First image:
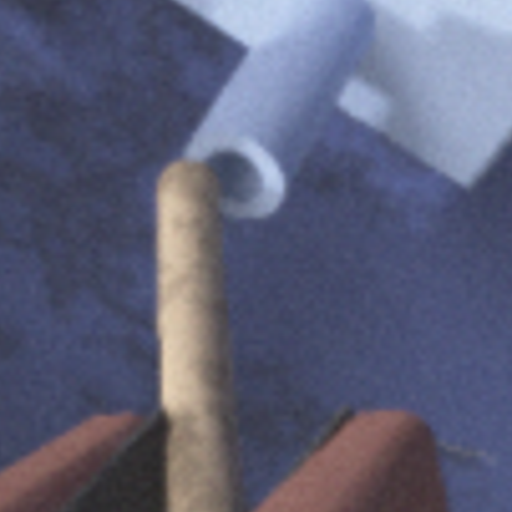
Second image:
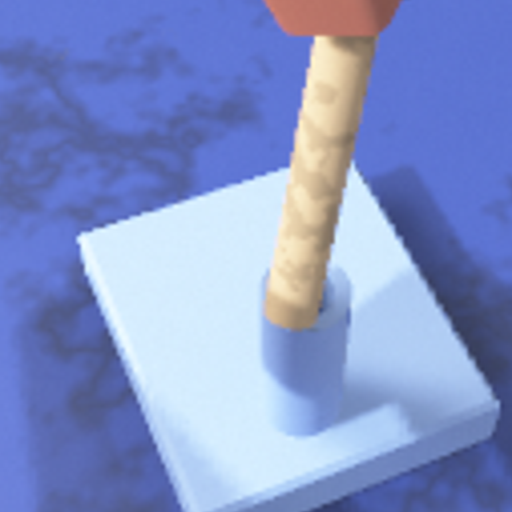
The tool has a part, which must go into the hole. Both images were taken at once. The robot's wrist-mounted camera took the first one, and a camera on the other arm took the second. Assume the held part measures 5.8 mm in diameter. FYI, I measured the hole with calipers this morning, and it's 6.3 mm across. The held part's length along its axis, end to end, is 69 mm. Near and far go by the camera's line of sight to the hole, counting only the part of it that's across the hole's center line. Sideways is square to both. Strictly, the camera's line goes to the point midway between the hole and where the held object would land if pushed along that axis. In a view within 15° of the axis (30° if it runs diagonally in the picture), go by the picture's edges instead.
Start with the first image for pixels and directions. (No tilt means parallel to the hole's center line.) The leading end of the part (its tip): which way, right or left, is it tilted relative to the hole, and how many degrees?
Left, 18°
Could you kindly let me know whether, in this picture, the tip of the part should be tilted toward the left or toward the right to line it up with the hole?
The tip should be tilted toward the right.
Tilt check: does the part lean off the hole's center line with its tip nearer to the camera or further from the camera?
further
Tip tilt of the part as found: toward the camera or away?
As found, the tip is tilted 20° away from the camera.
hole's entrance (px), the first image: (233, 176)
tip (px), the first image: (188, 186)
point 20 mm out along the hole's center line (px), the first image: (144, 332)
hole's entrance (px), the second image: (306, 292)
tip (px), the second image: (290, 314)
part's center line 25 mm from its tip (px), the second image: (334, 97)
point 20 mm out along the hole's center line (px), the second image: (311, 177)
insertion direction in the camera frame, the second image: [-0.03, 0.58, 0.82]
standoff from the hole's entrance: 1.5 mm
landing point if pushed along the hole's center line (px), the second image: (290, 321)
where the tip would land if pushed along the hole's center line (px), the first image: (195, 176)
